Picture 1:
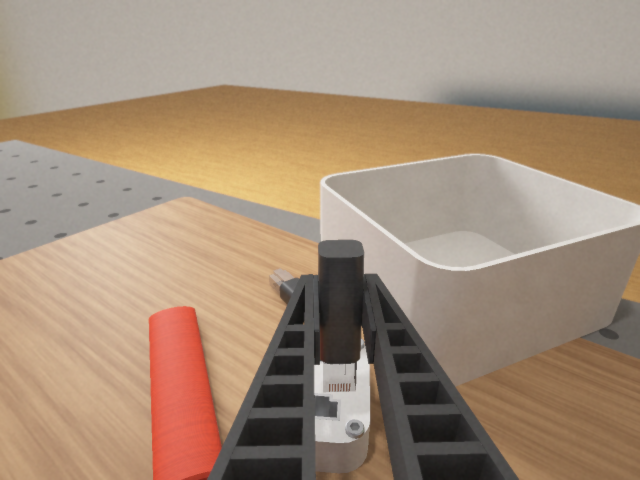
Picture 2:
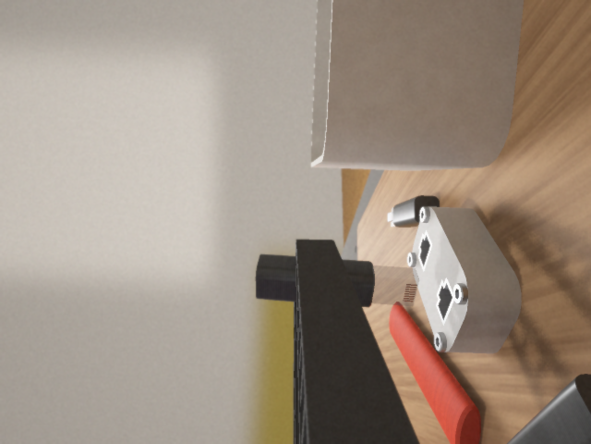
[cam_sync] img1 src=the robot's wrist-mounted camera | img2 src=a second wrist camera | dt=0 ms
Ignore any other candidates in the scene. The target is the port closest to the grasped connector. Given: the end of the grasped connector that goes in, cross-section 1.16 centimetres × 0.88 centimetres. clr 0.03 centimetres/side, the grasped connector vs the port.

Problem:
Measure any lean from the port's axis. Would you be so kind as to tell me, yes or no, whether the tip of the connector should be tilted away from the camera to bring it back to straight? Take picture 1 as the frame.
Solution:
Yes

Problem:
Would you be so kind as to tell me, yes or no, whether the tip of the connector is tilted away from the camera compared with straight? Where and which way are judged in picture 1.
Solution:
No

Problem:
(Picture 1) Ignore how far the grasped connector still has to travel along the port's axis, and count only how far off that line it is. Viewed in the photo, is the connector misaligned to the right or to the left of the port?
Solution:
Right

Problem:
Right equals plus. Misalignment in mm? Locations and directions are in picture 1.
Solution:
6 mm

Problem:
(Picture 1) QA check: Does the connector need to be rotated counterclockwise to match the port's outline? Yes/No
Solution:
No

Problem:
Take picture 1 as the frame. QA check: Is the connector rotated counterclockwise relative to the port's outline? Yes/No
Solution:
Yes

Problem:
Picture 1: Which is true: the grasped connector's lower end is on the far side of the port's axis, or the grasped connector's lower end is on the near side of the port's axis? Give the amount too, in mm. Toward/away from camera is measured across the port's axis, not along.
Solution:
0 mm
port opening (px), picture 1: (321, 408)
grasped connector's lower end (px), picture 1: (338, 385)
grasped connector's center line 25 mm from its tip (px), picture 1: (339, 328)
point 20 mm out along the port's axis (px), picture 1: (320, 368)
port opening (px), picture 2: (445, 301)
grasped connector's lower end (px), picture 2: (414, 287)
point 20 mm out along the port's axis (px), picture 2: (389, 299)
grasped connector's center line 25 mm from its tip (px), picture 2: (342, 282)
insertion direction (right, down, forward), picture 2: [1.00, 0.04, 0.01]
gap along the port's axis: 12 mm
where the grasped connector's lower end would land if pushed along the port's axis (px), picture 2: (449, 288)
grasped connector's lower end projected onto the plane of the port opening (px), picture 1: (338, 409)
